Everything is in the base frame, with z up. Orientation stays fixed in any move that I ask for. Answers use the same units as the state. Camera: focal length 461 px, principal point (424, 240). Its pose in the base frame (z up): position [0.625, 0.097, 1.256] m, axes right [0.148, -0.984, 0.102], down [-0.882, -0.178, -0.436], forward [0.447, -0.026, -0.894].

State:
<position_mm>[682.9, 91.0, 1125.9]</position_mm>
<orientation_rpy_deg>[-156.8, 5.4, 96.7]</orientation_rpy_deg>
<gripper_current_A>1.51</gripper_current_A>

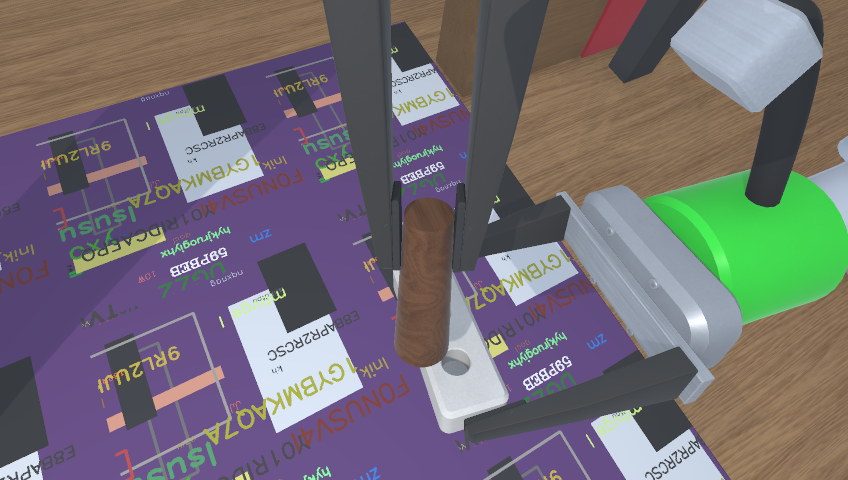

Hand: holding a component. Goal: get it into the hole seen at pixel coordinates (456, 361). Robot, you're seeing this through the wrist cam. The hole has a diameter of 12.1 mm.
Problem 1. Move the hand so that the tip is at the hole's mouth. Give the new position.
[684.5, 75.7, 1120.1]

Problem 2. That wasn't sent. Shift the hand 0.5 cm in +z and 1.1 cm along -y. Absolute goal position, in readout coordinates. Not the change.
[682.9, 80.0, 1130.9]
